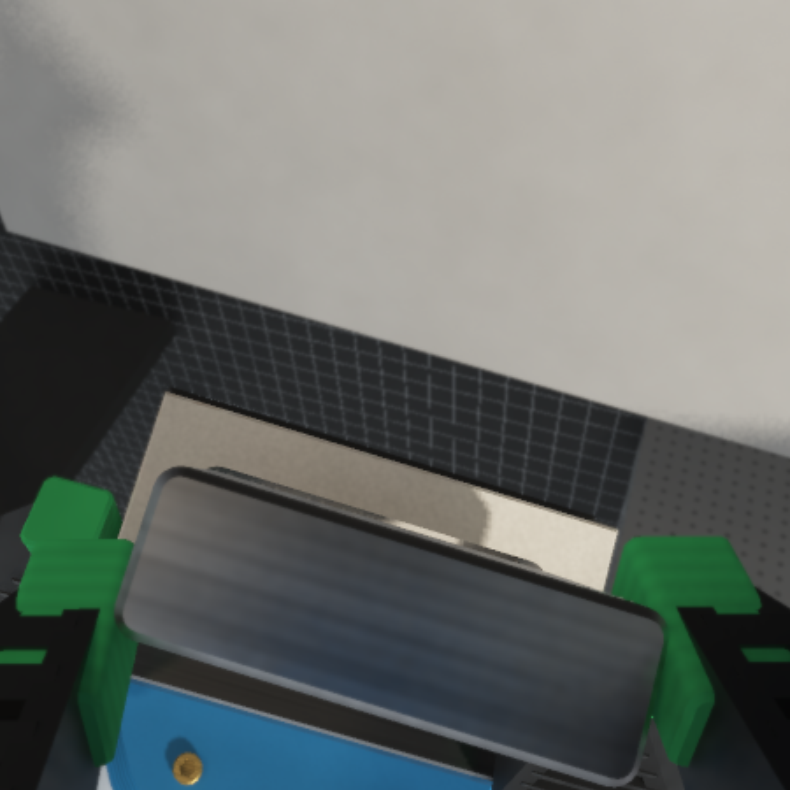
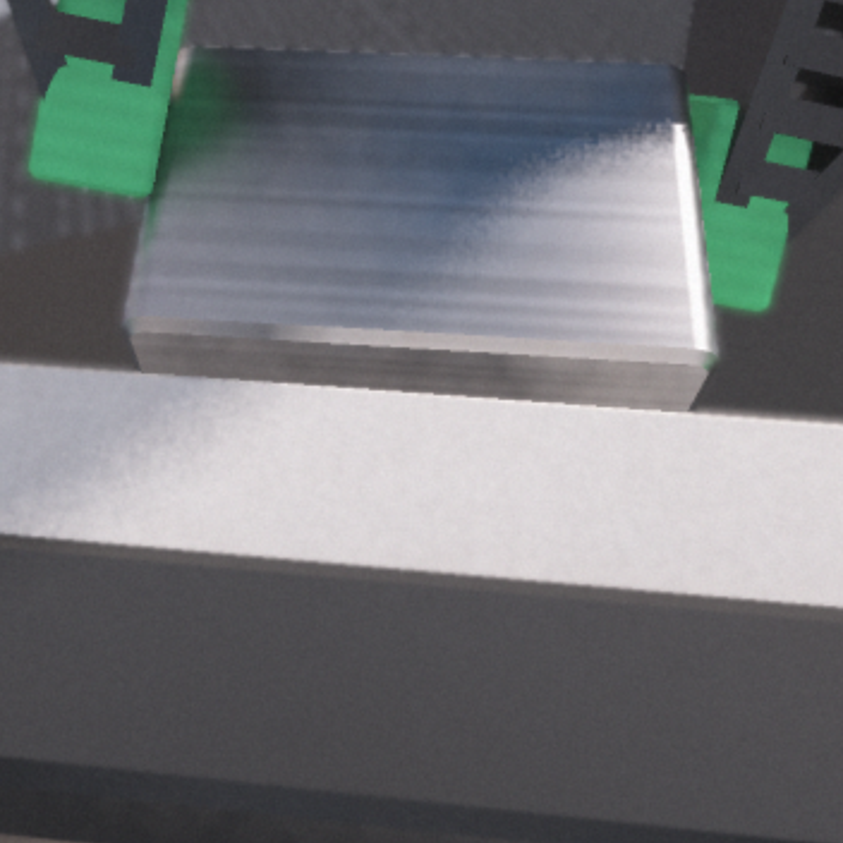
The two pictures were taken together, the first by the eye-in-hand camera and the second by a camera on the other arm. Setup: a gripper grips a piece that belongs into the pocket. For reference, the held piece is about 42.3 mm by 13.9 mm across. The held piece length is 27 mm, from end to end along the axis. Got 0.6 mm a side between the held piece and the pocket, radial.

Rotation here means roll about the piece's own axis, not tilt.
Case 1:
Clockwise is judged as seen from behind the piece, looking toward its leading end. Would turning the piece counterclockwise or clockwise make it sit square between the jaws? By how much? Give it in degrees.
Counterclockwise, 17°

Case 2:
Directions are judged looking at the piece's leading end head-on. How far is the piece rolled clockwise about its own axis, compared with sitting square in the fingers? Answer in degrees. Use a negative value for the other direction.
-17

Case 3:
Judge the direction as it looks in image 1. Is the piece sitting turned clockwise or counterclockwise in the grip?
Clockwise

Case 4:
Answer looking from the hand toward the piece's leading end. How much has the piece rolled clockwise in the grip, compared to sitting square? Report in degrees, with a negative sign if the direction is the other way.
17

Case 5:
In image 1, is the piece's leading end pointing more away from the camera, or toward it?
Away
